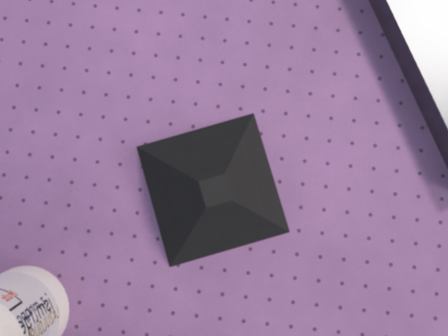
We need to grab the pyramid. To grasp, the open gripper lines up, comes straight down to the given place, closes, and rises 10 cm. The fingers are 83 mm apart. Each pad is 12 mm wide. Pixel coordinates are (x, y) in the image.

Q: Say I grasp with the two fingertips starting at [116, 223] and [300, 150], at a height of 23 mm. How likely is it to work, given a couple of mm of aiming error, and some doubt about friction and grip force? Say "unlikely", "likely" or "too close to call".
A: too close to call
